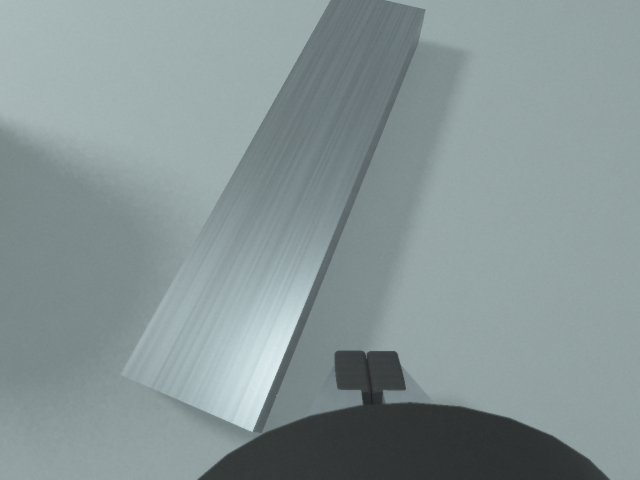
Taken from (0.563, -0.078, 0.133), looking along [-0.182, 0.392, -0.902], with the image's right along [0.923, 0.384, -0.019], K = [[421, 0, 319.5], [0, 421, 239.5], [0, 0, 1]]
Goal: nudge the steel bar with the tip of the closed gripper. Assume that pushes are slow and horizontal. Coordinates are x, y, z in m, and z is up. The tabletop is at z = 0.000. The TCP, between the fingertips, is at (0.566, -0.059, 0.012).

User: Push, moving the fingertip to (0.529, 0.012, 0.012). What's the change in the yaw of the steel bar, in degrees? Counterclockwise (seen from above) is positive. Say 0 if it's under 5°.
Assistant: 0
